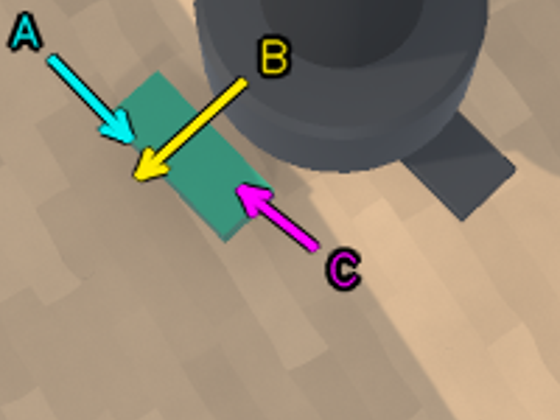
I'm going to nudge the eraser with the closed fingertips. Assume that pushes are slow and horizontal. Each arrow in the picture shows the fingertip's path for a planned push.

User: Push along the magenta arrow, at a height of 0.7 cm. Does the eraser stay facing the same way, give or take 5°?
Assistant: Yes
